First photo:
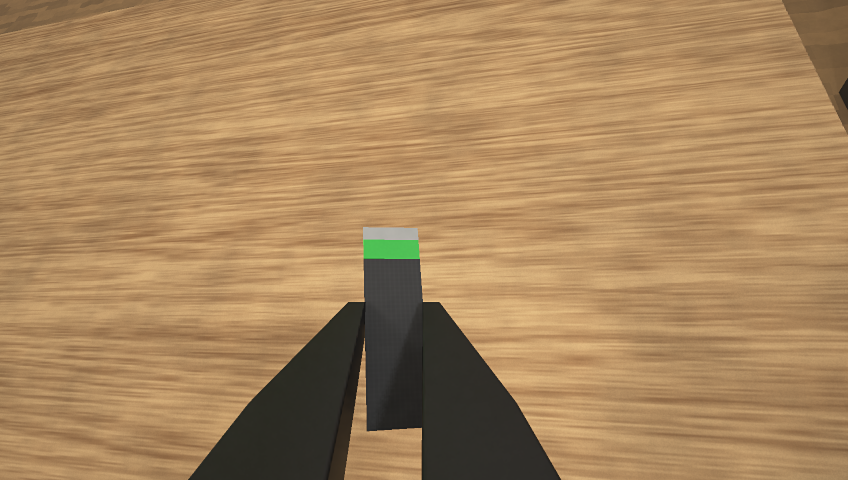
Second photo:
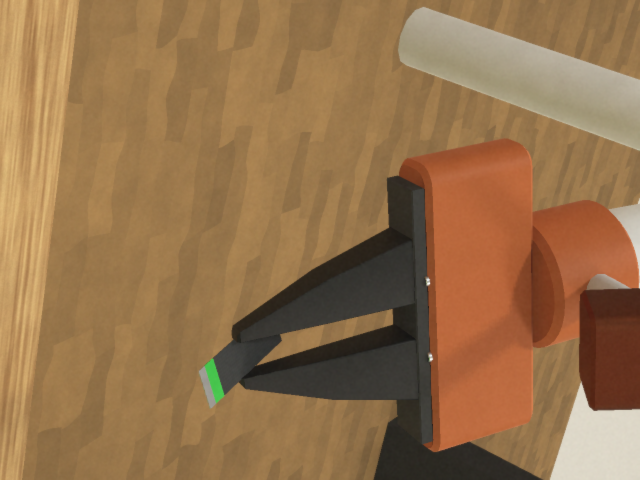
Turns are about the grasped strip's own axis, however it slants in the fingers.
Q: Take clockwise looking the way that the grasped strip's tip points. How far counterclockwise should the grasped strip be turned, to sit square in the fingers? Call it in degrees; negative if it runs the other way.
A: 10

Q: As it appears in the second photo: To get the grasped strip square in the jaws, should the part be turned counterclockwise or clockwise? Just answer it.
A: clockwise

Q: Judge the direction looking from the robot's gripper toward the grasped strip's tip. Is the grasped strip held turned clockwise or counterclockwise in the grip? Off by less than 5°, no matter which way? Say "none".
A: clockwise
